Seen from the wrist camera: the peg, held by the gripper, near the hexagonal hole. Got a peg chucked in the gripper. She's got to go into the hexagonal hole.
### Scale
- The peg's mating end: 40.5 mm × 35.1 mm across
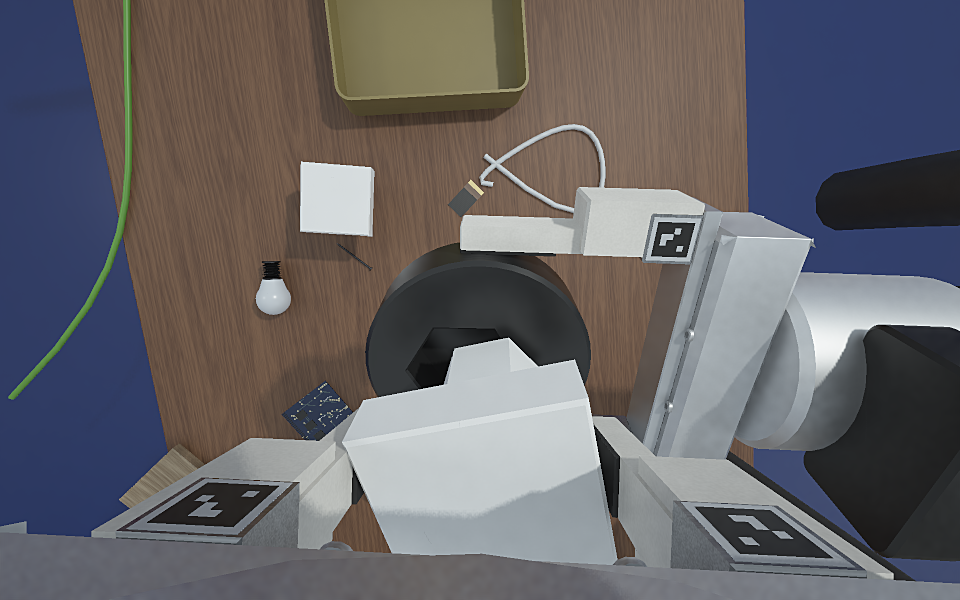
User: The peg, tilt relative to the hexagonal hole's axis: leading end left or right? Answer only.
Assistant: right
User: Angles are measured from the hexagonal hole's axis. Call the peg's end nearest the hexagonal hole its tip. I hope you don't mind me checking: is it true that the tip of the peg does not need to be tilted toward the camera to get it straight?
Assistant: No
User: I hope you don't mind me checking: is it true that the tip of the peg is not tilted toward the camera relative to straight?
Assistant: Yes
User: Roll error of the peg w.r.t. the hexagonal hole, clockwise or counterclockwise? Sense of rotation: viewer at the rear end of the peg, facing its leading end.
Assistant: counterclockwise
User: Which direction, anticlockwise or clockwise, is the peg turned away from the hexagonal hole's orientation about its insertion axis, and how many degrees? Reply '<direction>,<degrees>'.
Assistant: anticlockwise,15
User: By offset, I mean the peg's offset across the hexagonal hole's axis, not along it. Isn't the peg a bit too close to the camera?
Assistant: No
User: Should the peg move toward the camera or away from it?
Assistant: toward
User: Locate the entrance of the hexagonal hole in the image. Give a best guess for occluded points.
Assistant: (463, 372)
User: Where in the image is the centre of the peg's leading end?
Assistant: (492, 383)
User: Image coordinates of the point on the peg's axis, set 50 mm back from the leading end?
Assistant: (490, 488)
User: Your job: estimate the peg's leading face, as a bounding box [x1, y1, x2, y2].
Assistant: [442, 339, 543, 424]
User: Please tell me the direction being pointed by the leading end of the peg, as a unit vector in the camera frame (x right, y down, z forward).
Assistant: [0.04, -0.36, 0.93]
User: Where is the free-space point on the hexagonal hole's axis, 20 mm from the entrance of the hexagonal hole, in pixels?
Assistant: (461, 406)
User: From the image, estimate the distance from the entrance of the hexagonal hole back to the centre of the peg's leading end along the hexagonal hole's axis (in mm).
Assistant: 6 mm
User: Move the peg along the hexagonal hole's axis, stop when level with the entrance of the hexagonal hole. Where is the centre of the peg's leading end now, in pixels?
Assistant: (491, 374)
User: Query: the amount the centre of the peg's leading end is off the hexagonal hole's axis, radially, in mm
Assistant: 11 mm
